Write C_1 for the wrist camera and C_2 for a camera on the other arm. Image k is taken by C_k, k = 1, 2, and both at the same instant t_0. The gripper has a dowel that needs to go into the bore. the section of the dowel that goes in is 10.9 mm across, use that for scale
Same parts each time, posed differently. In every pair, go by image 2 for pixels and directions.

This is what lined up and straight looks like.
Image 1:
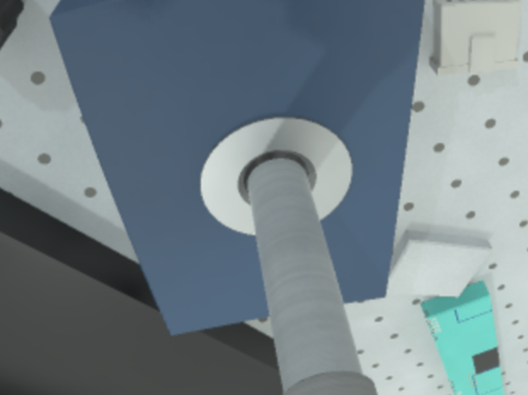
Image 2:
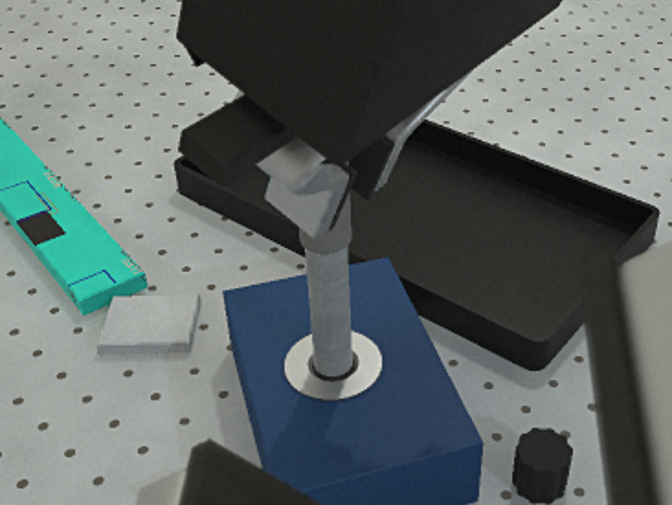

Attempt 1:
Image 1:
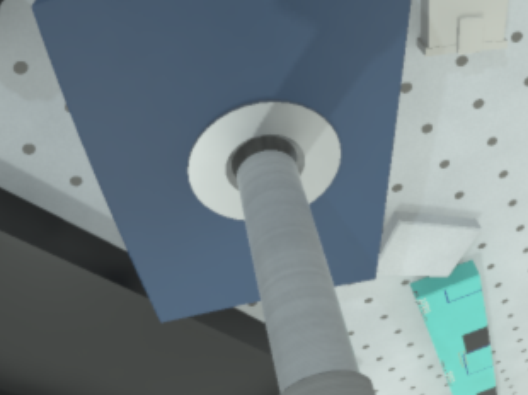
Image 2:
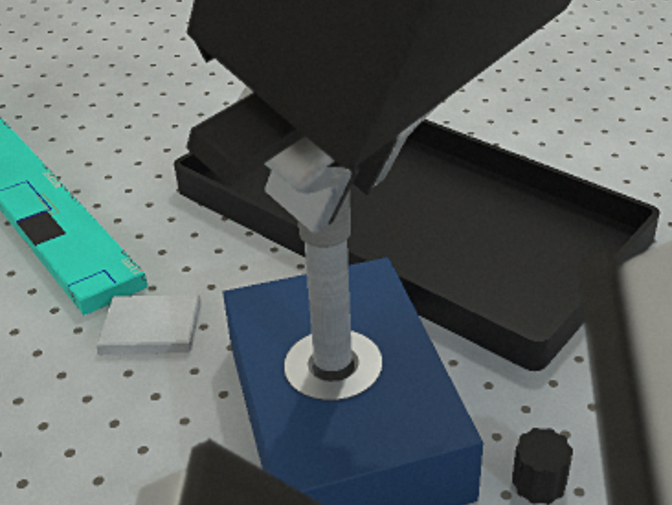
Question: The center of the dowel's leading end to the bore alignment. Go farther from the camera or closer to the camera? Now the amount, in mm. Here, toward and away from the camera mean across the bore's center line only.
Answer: 0 mm
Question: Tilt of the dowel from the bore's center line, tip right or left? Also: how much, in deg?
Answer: 0°
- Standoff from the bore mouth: 2 mm
